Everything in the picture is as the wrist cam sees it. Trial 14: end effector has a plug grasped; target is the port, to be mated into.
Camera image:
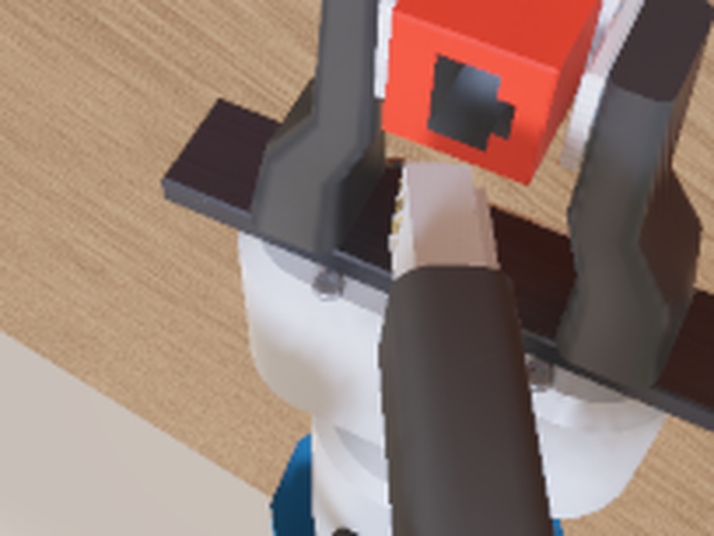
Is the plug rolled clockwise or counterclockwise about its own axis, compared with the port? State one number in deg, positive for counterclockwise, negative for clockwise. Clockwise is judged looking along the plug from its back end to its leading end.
-2
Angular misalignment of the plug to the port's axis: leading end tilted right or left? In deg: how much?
left, 26°
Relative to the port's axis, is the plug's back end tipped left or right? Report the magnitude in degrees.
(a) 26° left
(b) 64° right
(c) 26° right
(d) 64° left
c
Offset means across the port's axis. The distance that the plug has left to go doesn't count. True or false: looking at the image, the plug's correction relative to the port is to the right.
False
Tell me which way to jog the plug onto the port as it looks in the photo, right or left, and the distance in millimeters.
Left, 2 millimeters
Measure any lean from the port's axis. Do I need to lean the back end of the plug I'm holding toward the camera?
No.
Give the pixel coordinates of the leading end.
(428, 201)
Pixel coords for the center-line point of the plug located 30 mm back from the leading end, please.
(458, 452)
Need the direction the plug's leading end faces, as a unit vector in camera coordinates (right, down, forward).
[-0.02, -0.81, 0.59]
